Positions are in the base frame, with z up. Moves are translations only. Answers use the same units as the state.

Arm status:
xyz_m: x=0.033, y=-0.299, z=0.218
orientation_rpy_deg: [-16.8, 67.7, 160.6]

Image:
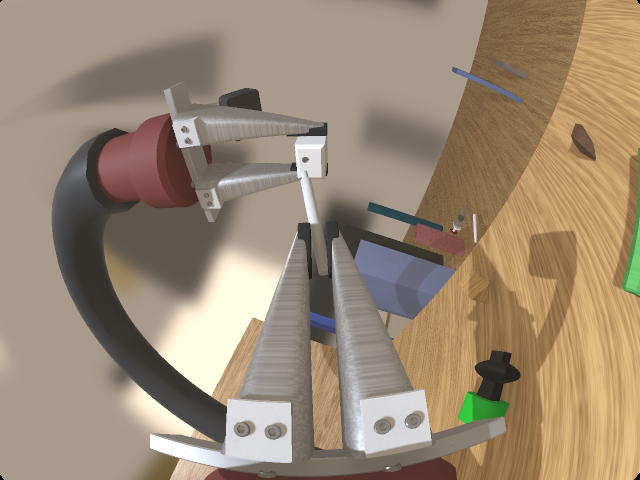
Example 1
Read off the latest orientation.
[-16.8, 67.7, 160.6]
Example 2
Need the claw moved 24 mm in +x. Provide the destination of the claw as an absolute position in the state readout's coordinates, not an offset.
x=0.057, y=-0.299, z=0.218
